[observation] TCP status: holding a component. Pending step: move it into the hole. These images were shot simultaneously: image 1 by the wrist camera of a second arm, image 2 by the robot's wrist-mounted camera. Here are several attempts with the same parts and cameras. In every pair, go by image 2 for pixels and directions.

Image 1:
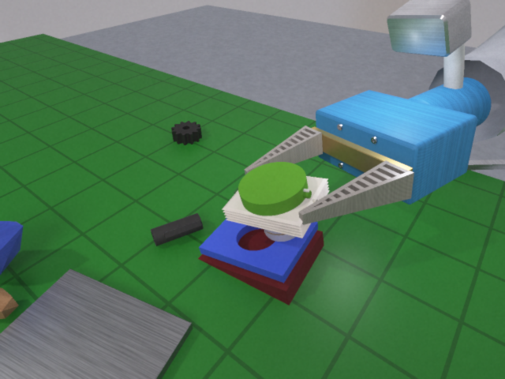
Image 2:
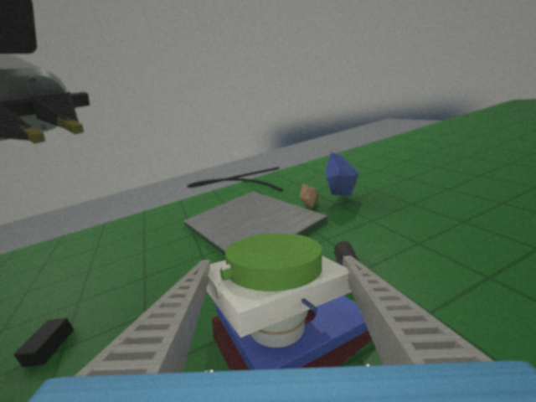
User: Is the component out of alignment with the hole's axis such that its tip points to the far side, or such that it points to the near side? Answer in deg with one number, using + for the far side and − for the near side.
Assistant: -5
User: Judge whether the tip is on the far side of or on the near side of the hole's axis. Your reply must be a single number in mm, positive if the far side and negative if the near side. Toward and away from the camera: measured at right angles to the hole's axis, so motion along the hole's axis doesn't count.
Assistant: -19
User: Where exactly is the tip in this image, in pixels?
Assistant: (276, 328)
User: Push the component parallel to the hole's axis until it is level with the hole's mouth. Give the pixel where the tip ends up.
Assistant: (276, 332)
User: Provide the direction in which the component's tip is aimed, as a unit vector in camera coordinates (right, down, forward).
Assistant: [0.04, 0.98, 0.20]
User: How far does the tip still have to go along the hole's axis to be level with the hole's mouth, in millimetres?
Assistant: 2 mm

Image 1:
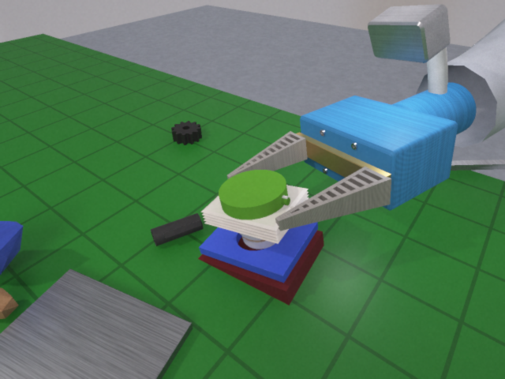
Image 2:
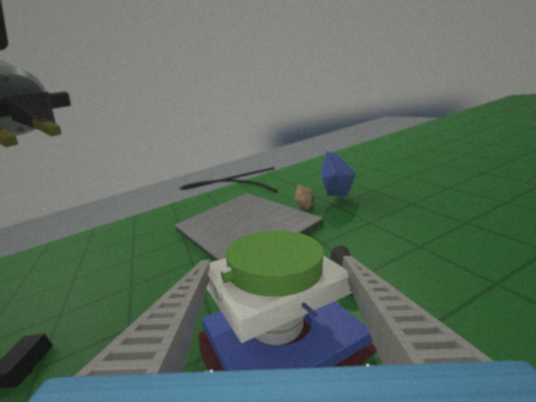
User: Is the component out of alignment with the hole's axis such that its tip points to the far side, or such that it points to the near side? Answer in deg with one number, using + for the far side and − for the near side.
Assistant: 0
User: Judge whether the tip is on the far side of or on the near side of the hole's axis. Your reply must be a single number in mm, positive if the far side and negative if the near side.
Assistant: -3
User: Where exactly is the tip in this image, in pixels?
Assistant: (275, 324)
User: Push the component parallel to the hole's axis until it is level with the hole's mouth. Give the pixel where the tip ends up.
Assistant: (275, 325)
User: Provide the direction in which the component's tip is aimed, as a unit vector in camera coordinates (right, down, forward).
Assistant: [0.02, 0.96, 0.29]
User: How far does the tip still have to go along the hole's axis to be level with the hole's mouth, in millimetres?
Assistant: 0 mm

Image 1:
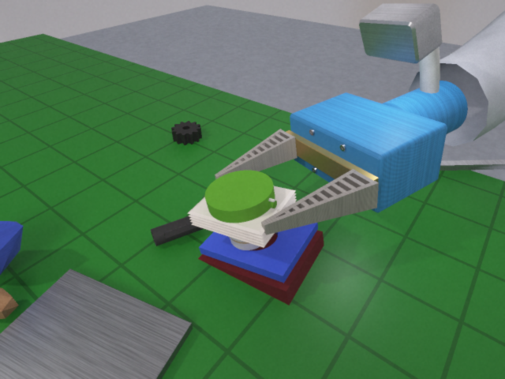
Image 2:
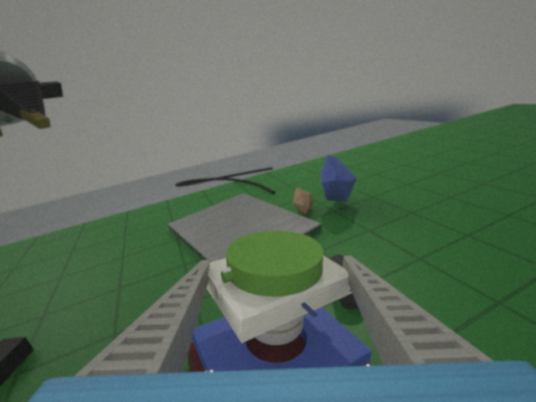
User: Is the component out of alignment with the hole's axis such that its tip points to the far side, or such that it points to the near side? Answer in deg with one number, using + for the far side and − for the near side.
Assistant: -1
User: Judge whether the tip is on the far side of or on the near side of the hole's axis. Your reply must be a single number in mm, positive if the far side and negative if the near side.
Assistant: 6
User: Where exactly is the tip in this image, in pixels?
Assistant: (275, 324)
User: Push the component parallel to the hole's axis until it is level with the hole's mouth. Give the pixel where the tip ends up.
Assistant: (275, 327)
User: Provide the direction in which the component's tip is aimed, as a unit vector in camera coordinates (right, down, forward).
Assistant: [0.02, 0.96, 0.29]
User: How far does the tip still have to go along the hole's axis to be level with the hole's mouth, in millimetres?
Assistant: 2 mm

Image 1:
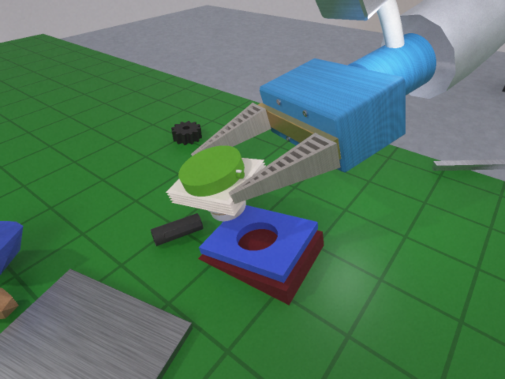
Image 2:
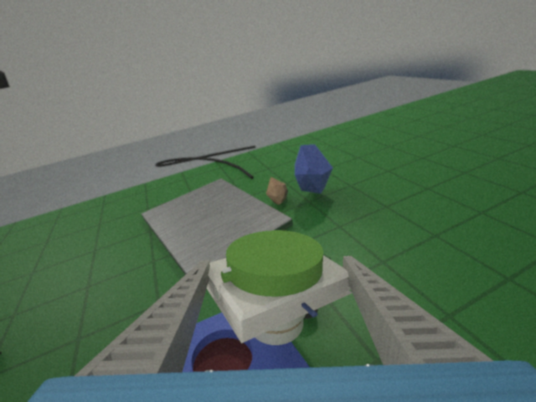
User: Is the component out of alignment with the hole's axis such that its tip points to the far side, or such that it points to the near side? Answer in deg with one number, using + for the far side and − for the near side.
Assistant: -9
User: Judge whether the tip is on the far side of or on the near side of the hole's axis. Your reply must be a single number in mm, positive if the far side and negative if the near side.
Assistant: 5
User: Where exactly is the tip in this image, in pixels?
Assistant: (275, 324)
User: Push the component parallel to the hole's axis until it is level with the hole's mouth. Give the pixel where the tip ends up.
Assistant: (275, 341)
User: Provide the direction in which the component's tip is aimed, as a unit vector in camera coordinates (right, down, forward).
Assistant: [0.02, 0.96, 0.29]
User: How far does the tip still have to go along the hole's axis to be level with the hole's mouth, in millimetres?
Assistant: 13 mm
